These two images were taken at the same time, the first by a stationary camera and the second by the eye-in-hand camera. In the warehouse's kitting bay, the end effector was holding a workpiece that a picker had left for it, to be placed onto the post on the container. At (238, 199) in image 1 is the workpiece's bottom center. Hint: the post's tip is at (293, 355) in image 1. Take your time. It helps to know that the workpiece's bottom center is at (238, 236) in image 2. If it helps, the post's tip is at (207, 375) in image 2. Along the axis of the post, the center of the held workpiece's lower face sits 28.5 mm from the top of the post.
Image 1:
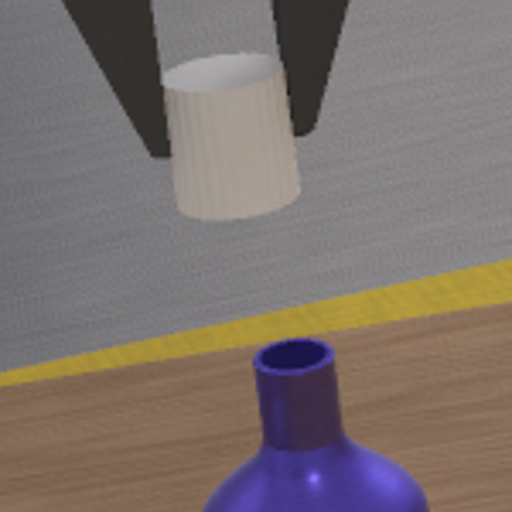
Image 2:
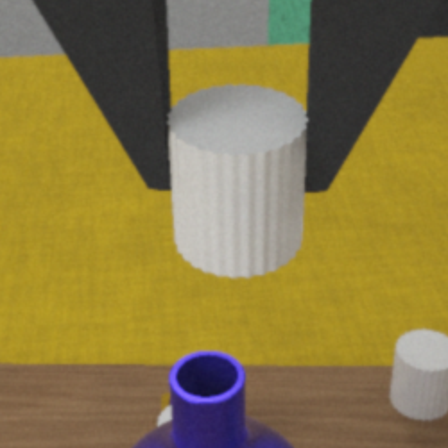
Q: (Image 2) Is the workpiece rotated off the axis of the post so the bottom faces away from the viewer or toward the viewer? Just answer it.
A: Away
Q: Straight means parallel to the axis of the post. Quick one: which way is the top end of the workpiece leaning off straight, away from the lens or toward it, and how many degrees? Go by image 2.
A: Toward the lens, 4.1°
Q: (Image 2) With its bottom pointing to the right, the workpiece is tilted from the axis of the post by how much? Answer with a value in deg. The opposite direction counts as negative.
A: 0.0
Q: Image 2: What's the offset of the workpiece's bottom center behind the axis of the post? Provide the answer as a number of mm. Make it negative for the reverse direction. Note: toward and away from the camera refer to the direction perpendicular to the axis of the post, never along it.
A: 0.2
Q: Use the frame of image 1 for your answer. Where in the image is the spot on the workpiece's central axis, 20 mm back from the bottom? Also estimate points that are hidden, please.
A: (221, 78)
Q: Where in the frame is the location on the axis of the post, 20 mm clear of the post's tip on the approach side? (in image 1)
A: (279, 241)
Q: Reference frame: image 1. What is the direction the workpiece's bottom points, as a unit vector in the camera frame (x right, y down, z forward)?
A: [0.15, 0.94, 0.30]
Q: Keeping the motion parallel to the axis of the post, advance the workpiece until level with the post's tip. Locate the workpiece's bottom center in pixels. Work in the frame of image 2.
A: (239, 373)
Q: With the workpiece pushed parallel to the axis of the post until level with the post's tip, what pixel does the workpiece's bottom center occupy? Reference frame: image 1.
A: (259, 362)
